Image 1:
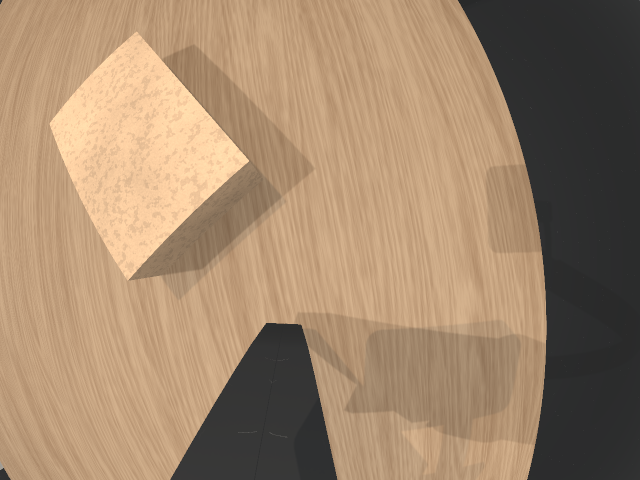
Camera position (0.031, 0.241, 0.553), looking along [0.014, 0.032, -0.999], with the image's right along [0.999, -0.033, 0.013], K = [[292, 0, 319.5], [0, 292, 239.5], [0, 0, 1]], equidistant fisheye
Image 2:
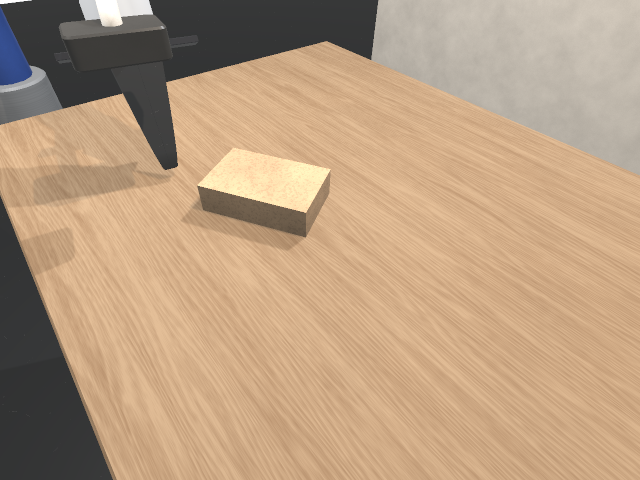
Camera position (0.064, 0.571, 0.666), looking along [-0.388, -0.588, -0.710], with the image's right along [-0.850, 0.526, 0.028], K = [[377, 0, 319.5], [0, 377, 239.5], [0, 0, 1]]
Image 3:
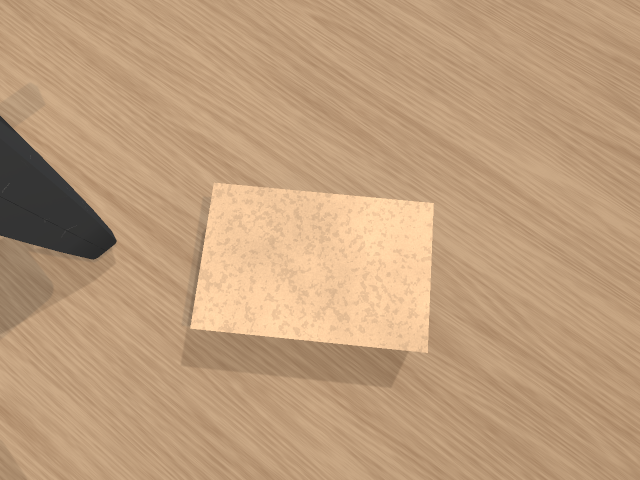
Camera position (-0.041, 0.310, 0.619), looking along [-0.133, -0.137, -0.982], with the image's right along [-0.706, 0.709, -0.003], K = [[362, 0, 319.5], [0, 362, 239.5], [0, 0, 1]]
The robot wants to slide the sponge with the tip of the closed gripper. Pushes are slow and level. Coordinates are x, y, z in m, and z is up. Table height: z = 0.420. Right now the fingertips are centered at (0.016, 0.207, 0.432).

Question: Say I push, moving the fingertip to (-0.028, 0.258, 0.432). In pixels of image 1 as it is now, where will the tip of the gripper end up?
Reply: (183, 215)

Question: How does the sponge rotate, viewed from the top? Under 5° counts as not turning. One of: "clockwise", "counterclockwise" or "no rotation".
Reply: no rotation
